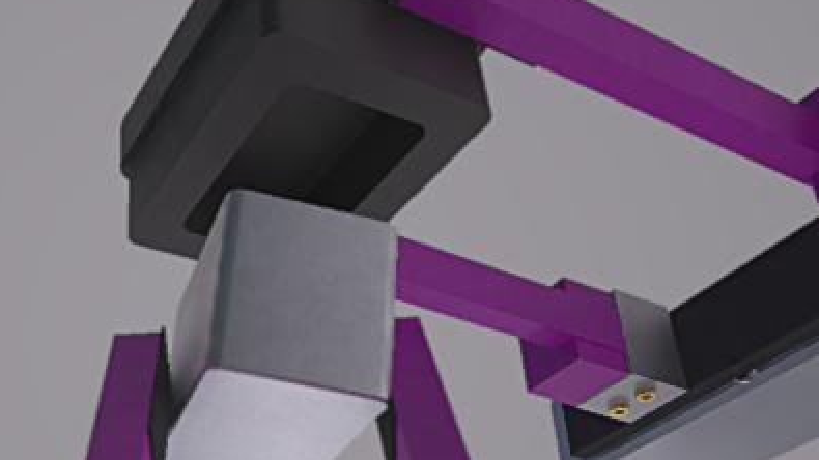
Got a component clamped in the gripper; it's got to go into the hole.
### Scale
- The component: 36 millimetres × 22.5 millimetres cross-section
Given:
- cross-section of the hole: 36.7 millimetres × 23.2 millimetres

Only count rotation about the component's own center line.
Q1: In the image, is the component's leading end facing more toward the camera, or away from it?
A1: Away
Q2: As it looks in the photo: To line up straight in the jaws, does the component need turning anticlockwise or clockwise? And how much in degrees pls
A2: 16.8 deg anticlockwise
